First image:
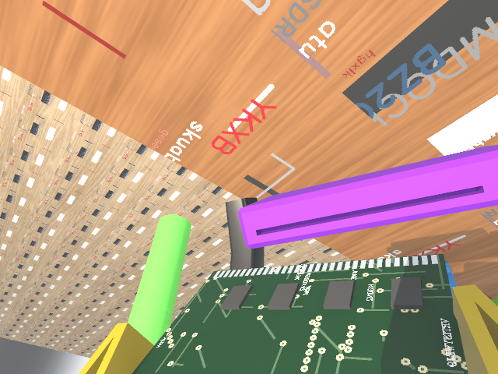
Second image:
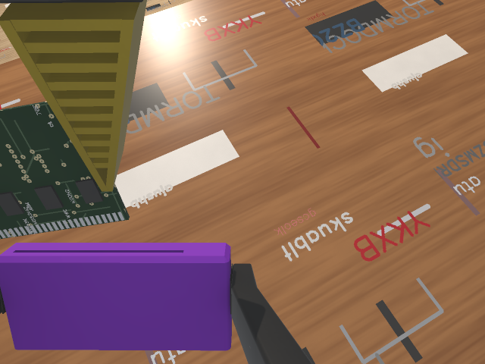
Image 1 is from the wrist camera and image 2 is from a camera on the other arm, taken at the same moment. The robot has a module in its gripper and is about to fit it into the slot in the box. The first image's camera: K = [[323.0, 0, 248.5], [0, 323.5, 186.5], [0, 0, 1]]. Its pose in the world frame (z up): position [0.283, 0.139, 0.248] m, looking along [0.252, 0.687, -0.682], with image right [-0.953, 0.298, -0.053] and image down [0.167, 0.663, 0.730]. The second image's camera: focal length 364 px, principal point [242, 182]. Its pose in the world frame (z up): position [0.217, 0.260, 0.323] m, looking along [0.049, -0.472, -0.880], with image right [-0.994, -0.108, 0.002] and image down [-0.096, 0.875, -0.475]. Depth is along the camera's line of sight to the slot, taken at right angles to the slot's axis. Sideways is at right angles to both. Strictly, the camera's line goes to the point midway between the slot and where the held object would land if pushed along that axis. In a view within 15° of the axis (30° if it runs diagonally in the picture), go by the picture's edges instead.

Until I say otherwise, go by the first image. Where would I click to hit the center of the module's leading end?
[309, 265]
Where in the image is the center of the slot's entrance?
[357, 213]
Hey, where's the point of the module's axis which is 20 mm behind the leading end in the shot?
[289, 316]
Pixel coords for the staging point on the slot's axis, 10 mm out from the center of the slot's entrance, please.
[357, 219]
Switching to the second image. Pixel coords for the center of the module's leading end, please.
[39, 232]
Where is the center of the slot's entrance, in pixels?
[98, 251]
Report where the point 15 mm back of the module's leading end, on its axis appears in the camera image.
[18, 198]
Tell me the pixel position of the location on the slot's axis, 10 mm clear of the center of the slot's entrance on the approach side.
[95, 228]
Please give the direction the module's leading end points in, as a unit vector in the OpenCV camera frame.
[0.17, 0.82, 0.55]
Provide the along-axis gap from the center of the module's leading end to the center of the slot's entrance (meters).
0.013
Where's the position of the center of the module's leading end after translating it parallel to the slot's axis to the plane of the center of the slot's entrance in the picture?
[45, 264]
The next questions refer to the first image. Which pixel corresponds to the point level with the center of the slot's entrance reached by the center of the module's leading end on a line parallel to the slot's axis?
[315, 253]
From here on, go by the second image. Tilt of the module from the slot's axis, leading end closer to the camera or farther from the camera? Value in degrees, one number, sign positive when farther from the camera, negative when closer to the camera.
+10
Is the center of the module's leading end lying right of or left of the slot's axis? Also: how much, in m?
0.018 m left
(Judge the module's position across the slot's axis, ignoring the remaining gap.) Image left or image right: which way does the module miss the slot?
Image left
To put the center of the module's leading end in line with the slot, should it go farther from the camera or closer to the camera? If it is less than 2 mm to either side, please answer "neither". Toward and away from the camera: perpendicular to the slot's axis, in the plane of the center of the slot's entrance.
neither
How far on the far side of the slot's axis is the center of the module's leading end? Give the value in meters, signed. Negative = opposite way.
-0.002
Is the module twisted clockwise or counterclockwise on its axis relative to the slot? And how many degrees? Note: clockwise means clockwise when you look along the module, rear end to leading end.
0°
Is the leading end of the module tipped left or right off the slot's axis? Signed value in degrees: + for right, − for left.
+16
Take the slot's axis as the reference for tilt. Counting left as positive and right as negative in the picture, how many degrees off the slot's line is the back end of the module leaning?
16°
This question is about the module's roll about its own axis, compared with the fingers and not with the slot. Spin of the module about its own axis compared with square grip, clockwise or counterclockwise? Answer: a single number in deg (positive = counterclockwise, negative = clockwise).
+1
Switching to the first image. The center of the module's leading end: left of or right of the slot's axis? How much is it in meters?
0.012 m left
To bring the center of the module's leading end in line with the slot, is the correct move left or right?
Right
